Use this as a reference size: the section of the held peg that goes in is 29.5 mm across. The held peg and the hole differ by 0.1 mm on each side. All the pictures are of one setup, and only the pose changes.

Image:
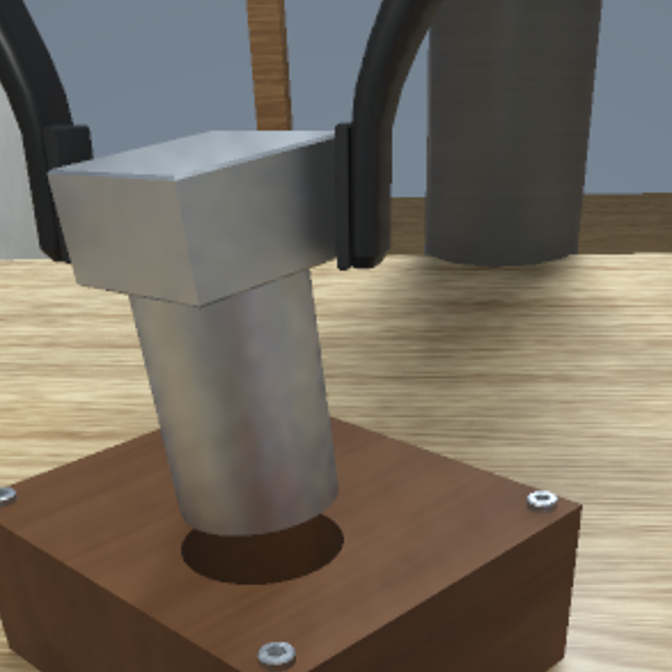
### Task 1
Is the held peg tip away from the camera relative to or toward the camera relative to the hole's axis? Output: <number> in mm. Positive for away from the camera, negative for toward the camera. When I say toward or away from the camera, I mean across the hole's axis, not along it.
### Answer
7

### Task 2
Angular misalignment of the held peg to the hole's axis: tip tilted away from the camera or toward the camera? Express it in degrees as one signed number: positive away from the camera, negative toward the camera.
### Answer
-2

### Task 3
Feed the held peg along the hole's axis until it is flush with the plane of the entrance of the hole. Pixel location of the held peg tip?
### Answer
(262, 524)

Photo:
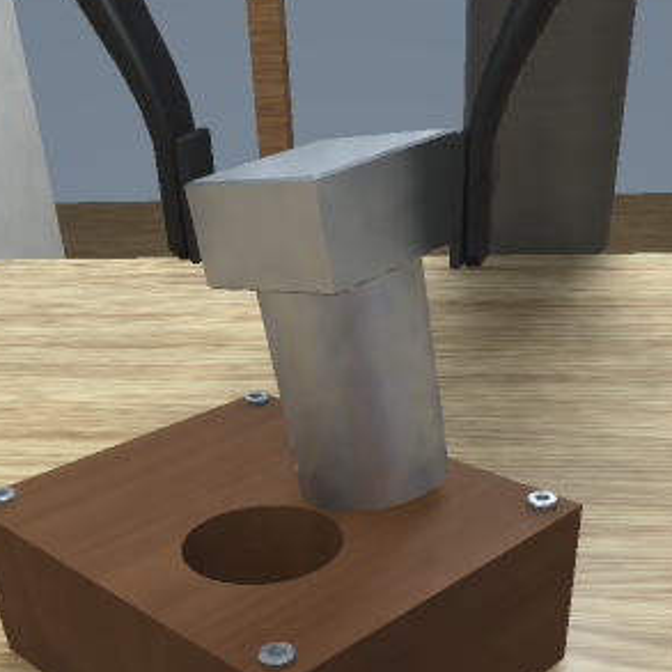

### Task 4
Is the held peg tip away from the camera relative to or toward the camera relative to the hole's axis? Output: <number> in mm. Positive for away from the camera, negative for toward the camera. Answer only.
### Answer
19

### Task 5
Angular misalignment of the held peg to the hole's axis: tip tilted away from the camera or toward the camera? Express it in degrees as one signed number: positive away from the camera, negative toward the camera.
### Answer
-3

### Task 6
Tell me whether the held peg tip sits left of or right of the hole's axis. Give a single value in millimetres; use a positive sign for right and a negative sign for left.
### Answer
22

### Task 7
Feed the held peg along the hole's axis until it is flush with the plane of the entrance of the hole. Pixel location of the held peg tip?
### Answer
(374, 488)

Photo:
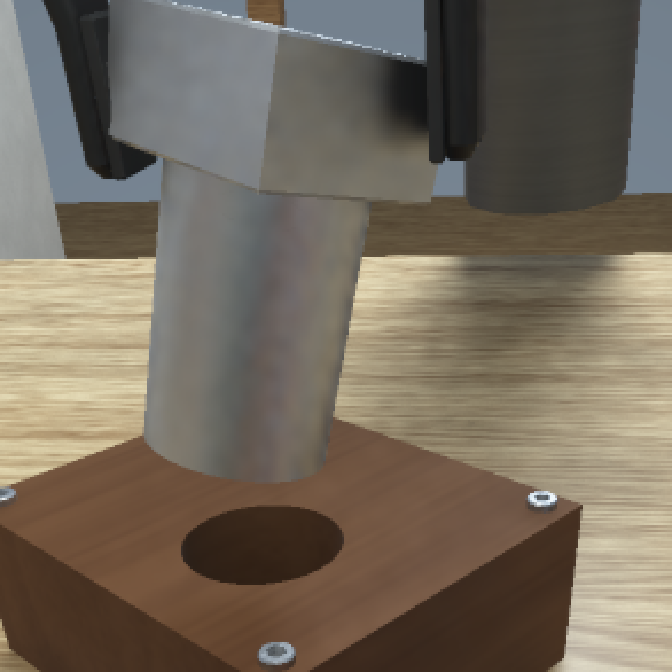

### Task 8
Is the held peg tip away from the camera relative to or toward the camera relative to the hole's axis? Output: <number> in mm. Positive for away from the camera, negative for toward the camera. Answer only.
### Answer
-7

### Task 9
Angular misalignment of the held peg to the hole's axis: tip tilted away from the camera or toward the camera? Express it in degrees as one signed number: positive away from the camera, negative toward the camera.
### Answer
-2

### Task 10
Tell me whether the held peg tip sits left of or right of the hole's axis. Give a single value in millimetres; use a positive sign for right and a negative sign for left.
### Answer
-3

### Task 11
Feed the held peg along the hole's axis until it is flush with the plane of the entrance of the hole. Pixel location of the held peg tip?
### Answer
(249, 562)

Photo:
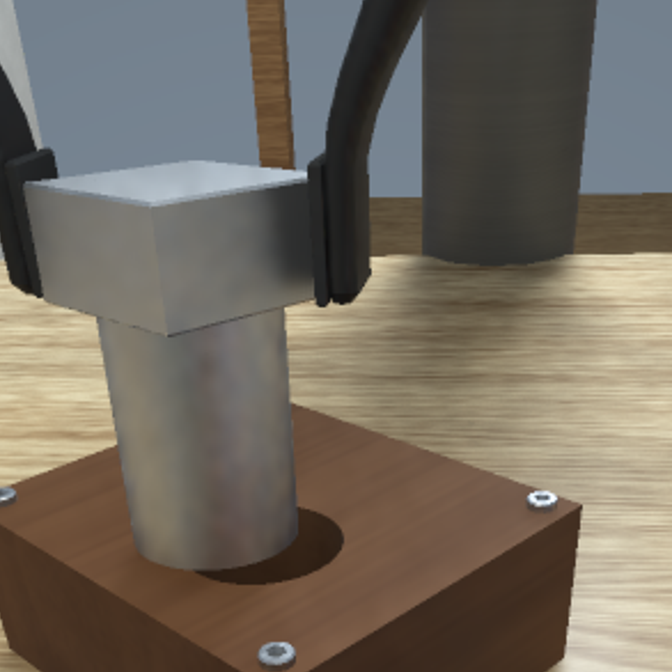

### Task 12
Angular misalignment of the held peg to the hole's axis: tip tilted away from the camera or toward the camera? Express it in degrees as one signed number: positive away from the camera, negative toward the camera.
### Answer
-3

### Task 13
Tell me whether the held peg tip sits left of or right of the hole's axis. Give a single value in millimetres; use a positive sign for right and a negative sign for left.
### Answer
-8

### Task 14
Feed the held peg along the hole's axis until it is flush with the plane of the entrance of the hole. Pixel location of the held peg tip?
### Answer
(218, 545)

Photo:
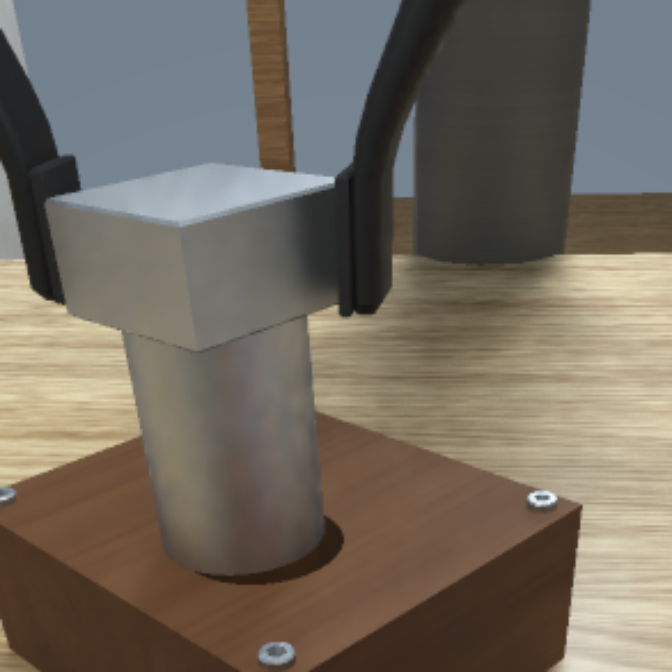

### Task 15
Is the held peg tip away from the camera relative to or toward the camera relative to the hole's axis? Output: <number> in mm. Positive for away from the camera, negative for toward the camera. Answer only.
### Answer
1

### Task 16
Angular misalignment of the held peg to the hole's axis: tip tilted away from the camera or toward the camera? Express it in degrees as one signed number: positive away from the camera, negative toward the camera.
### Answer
0

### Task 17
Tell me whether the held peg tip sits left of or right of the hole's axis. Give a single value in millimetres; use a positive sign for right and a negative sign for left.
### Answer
-3

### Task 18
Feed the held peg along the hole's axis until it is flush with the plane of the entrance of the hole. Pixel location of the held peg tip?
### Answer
(244, 540)

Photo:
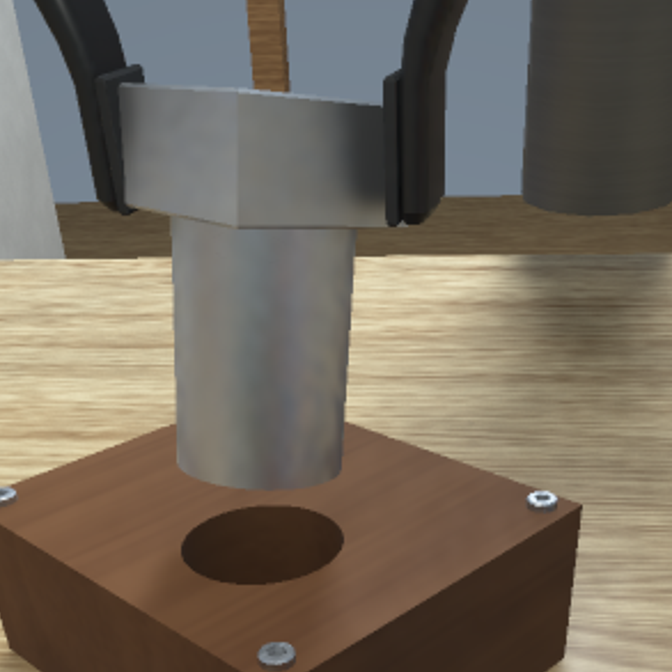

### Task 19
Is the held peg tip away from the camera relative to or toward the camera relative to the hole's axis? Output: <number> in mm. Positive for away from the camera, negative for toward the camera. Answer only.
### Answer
7

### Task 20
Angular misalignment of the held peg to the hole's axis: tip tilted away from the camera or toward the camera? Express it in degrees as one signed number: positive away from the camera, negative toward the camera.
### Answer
-7

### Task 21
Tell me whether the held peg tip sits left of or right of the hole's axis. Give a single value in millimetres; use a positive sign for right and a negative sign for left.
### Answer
1

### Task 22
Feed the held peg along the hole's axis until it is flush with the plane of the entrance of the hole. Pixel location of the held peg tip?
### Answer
(266, 524)

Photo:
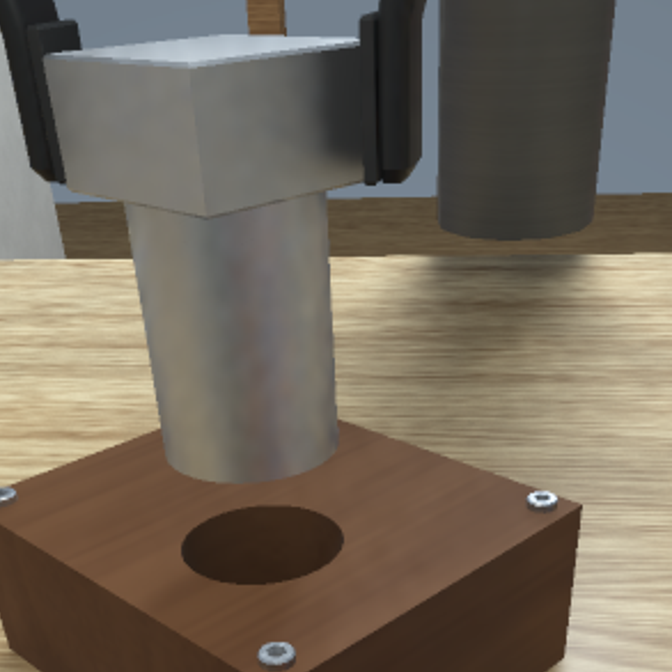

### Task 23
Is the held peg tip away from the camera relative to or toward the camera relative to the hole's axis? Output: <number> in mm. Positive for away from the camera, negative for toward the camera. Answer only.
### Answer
0

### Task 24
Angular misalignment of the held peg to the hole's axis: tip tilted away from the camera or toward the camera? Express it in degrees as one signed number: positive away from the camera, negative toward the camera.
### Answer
0

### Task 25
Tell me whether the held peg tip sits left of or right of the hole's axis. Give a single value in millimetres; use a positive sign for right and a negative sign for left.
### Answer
0

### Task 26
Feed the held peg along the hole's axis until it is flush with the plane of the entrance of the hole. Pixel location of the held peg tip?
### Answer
(262, 542)

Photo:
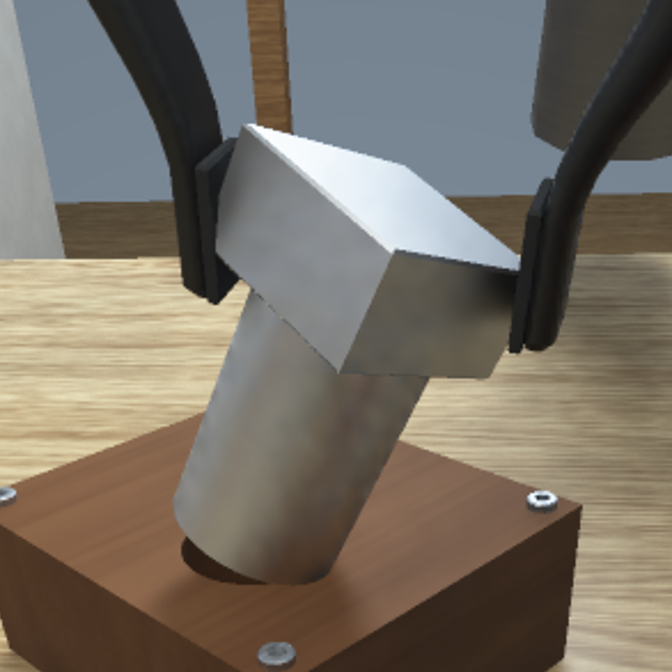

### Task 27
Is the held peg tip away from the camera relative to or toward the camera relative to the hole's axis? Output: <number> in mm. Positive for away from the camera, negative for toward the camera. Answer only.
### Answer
-7

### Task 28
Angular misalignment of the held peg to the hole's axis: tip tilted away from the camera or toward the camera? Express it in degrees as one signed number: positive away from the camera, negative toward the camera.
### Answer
7

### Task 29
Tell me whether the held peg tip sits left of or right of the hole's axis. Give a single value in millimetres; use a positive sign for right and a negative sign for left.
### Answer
-1

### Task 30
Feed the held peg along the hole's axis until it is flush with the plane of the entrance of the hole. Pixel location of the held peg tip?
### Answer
(259, 562)
